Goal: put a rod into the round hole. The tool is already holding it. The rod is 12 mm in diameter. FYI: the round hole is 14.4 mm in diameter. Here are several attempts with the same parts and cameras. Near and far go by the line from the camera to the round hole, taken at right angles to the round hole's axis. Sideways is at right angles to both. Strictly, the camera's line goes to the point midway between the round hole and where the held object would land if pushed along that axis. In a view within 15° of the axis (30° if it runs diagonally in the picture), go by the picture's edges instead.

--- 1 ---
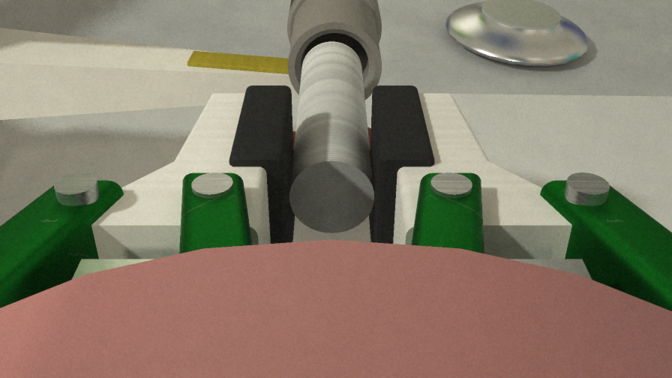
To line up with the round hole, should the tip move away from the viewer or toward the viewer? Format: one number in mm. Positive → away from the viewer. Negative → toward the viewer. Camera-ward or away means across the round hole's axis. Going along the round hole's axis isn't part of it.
1.9
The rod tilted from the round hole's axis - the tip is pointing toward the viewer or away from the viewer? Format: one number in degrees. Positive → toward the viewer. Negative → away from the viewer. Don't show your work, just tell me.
0
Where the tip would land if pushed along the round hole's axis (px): (331, 59)
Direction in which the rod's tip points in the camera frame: [0.00, -0.51, 0.86]
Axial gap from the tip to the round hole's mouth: 6.2 mm

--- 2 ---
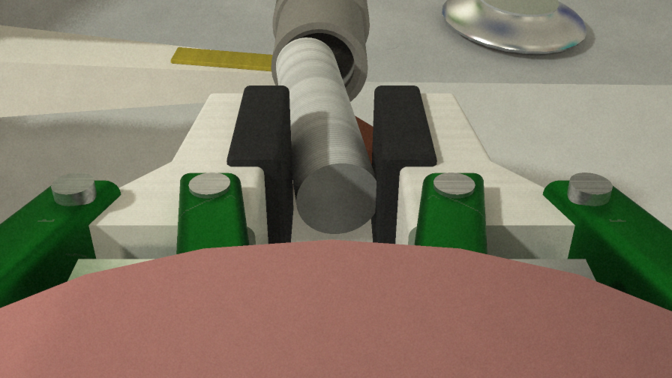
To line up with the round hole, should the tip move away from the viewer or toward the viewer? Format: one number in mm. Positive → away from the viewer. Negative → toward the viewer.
1.4
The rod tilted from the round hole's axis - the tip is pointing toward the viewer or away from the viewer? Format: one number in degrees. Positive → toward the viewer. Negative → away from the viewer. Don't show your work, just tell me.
-1
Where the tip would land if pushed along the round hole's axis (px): (306, 61)
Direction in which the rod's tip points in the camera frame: [-0.13, -0.53, 0.84]
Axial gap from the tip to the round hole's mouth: 2.6 mm

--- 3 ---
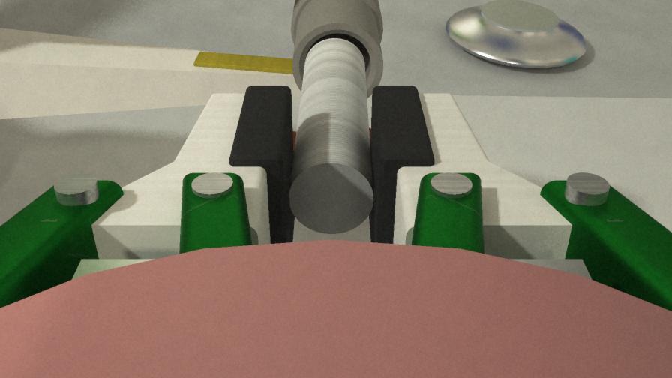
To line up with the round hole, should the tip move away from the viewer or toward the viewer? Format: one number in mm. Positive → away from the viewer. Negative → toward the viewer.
4.3
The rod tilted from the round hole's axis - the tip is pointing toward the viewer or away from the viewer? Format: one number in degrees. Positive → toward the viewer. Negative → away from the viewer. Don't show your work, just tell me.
1
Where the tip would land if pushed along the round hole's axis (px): (334, 48)
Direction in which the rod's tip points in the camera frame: [0.01, -0.53, 0.85]
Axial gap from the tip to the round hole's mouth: 10.8 mm

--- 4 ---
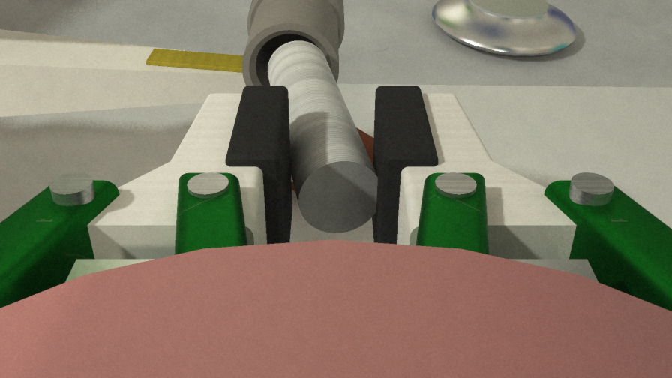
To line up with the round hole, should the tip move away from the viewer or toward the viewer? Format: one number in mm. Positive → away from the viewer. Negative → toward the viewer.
1.2
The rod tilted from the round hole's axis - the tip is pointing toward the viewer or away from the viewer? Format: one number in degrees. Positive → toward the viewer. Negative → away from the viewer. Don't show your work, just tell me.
-2
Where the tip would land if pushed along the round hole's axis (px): (298, 65)
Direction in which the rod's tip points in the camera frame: [-0.17, -0.51, 0.84]
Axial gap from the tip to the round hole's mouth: 2.2 mm

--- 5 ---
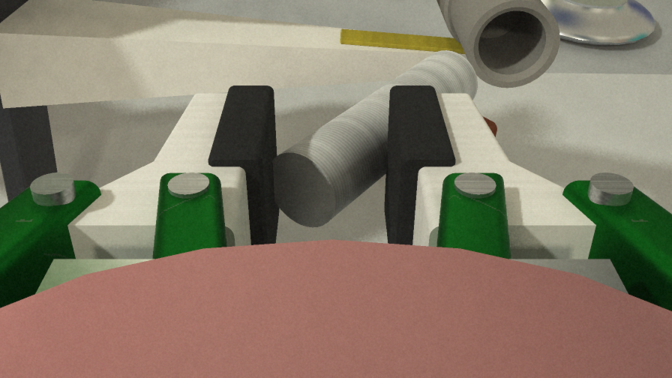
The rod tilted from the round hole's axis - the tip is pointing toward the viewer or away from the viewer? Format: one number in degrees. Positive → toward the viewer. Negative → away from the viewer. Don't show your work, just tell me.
-19
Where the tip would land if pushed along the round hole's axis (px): (437, 47)
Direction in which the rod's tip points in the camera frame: [0.56, -0.43, 0.71]
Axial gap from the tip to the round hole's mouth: 17.1 mm

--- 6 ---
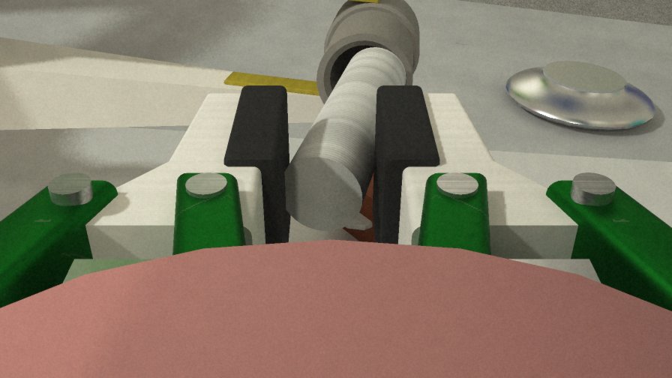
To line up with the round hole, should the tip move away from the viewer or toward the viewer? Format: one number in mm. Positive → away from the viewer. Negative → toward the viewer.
2.3
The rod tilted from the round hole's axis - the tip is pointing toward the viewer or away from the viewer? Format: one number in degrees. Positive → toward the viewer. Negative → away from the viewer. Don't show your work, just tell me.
6
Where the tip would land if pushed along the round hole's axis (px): (376, 72)
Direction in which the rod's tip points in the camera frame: [0.22, -0.48, 0.85]
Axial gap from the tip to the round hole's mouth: 2.7 mm

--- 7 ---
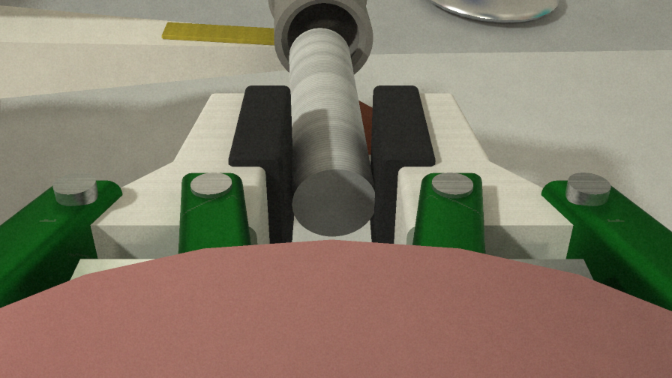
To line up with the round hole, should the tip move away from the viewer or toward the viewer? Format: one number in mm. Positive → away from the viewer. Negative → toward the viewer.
-2.5
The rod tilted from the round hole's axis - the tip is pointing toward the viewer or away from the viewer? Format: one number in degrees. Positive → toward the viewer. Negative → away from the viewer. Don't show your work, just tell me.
1
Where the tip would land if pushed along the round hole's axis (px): (319, 52)
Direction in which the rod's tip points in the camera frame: [-0.06, -0.58, 0.81]
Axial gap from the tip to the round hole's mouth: 1.9 mm

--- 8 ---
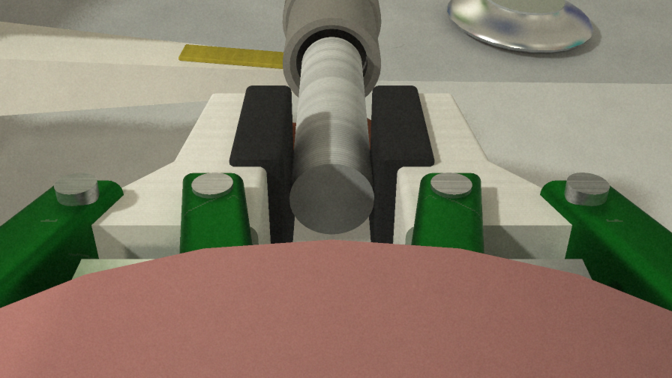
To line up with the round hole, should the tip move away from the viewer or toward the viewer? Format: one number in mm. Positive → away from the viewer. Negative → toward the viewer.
0.0
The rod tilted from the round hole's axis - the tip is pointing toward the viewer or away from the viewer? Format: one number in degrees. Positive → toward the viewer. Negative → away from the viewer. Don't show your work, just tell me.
0
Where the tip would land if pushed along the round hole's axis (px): (331, 65)
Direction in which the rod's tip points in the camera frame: [0.00, -0.53, 0.84]
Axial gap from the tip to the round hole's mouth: 0.2 mm
